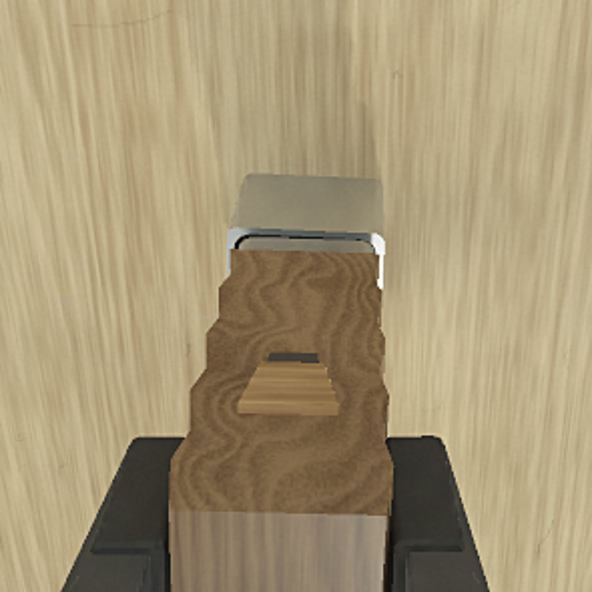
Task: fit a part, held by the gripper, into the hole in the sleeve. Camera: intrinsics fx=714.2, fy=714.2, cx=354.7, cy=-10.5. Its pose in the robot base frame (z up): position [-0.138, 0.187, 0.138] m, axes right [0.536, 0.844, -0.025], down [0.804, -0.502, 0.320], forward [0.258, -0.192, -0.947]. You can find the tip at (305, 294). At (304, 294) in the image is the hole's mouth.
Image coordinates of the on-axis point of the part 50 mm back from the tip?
(286, 497)

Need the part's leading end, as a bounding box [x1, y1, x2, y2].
[242, 236, 371, 350]

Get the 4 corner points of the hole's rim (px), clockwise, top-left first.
(233, 233), (377, 239), (371, 352), (235, 346)

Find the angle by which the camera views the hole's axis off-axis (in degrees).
42°

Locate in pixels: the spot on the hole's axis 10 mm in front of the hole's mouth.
(300, 327)

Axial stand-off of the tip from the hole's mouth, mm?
2.8 mm

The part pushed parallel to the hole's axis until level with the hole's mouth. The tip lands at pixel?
(307, 286)

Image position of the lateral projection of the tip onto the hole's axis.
(303, 303)

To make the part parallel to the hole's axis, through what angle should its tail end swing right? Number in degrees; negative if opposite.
-1

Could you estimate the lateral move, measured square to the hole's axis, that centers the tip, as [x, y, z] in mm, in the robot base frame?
[1.8, -1.9, 0.0]

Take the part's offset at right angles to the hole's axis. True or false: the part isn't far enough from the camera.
True

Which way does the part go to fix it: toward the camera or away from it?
Away from the camera, 2.6 mm.

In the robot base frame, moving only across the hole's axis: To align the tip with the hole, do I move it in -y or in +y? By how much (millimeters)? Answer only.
-y, 1.9 mm

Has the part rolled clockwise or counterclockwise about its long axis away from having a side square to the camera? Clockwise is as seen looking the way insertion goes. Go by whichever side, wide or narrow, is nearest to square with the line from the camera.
Counterclockwise

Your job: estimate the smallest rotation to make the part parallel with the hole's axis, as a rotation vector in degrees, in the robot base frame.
[4, 3, 0]

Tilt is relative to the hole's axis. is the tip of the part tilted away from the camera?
yes

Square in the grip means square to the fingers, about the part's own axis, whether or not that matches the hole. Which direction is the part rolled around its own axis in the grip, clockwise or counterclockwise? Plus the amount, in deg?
0°

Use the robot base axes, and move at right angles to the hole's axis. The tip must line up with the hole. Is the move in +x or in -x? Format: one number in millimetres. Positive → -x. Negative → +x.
-1.8

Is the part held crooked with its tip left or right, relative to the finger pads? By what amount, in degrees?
Right, 2°
